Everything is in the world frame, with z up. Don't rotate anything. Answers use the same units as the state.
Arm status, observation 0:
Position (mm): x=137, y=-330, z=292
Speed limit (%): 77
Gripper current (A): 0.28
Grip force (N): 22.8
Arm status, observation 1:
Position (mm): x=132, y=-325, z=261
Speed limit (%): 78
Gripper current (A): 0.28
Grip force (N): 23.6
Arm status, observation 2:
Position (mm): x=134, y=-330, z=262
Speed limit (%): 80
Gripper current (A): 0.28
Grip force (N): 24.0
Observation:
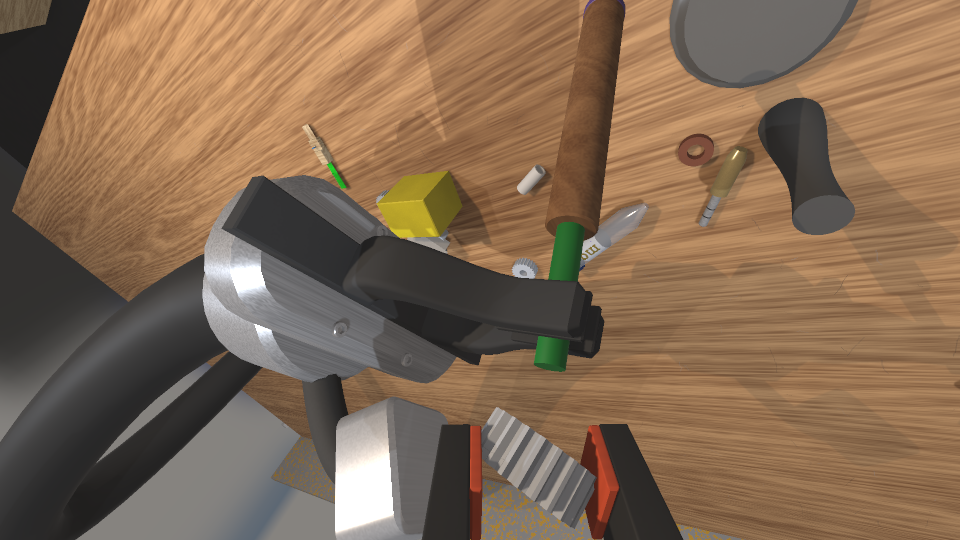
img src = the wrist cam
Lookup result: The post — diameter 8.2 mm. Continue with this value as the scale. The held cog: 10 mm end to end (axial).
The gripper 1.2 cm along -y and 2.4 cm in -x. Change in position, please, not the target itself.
x=-24, y=-12, z=0

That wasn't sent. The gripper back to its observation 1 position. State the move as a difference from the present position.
x=-2, y=5, z=-1

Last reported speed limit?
80%
